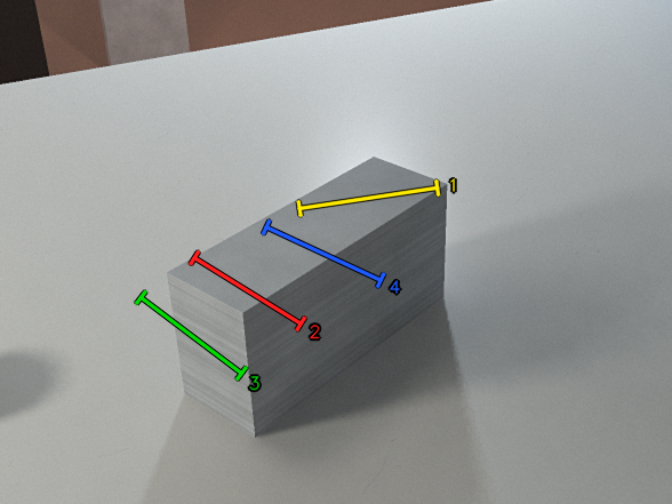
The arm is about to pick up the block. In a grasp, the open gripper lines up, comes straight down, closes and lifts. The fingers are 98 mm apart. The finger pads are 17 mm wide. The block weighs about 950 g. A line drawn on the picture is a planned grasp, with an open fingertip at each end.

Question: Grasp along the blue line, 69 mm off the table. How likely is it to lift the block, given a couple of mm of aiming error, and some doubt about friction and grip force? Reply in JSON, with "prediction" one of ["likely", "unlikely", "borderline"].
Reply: {"prediction": "likely"}
